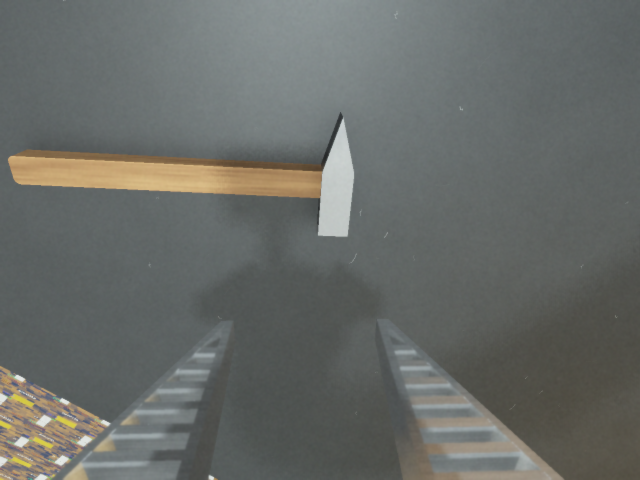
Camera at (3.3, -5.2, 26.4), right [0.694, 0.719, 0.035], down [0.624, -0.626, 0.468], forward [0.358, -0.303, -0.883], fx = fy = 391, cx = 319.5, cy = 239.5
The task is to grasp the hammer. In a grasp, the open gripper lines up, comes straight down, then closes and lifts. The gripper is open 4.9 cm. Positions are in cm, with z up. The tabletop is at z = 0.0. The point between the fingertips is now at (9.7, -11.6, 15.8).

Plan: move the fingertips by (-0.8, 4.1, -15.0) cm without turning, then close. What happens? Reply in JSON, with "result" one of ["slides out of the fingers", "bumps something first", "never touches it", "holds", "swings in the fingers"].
{"result": "holds"}

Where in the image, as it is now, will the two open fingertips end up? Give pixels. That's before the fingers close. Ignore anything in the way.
(303, 132) and (378, 133)

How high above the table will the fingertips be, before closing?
0.8 cm

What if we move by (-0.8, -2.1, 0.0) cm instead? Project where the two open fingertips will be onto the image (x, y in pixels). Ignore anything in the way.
(178, 352) and (316, 350)

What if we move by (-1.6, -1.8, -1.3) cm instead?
(175, 310) and (306, 308)

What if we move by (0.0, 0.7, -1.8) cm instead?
(253, 289) and (381, 287)

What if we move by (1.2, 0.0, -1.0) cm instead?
(264, 331) and (392, 330)

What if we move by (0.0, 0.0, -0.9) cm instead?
(238, 314) and (371, 312)

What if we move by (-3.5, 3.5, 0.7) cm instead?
(216, 206) and (395, 206)

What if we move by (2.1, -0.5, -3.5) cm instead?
(275, 308) and (384, 307)

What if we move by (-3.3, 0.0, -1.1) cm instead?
(165, 257) and (309, 256)
